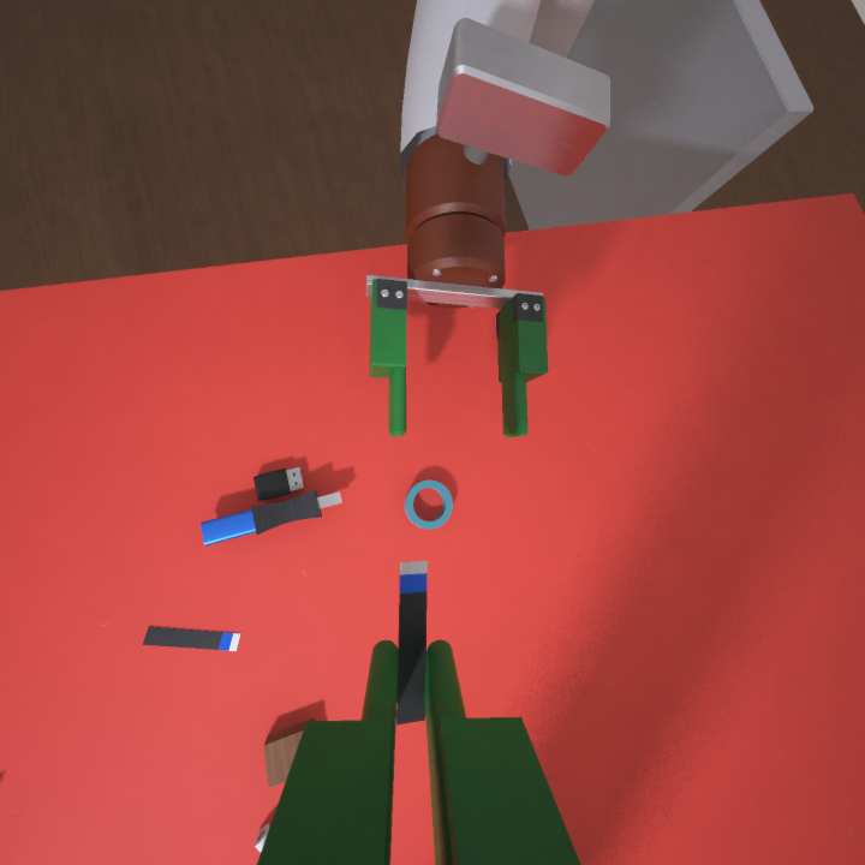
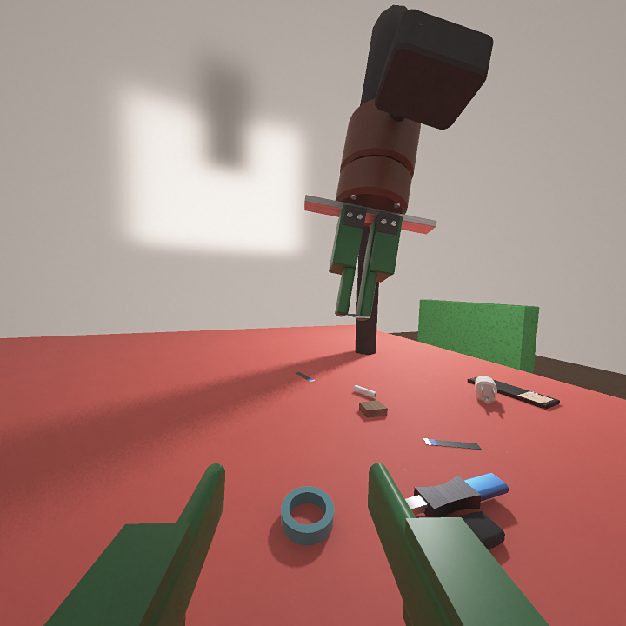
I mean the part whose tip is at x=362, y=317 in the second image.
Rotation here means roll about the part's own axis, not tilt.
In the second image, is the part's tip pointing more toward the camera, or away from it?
Toward

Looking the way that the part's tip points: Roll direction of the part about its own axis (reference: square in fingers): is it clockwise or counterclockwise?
Clockwise
